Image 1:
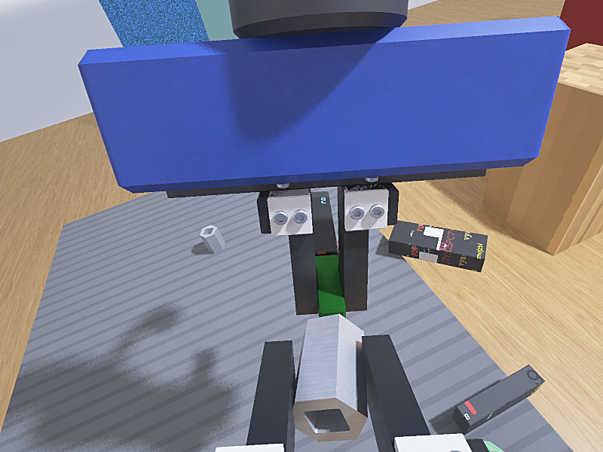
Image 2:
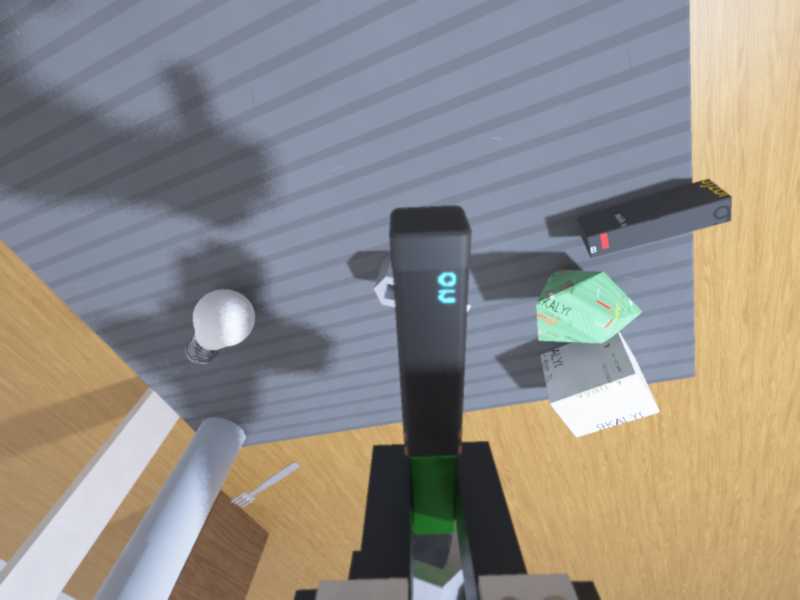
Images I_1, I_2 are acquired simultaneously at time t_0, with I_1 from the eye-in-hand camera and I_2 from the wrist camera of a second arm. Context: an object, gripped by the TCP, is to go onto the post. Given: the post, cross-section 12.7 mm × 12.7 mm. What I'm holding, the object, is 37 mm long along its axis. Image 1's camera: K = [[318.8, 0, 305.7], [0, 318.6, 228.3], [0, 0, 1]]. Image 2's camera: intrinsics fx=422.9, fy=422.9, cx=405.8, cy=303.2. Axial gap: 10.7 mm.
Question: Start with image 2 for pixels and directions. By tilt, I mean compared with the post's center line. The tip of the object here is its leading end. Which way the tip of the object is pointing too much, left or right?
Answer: It points too much to the right.
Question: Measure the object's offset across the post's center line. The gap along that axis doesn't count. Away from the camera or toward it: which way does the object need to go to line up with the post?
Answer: away
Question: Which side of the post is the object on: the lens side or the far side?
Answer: the lens side
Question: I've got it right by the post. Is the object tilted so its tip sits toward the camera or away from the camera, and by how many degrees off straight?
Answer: Tip away from the camera, 10°
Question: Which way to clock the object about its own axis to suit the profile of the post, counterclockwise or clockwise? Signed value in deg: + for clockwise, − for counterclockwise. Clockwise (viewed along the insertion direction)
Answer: 17
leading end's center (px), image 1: (332, 336)
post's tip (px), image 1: (332, 319)
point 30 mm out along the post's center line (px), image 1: (340, 383)
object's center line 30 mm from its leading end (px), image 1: (328, 402)
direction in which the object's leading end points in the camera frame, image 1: [0.12, -0.50, 0.86]
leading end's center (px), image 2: (429, 545)
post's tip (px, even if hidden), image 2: (432, 516)
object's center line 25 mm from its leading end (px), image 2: (420, 596)
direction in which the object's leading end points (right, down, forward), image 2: [0.11, -0.92, -0.38]
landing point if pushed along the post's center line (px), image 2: (429, 526)
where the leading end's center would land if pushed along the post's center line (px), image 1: (329, 315)
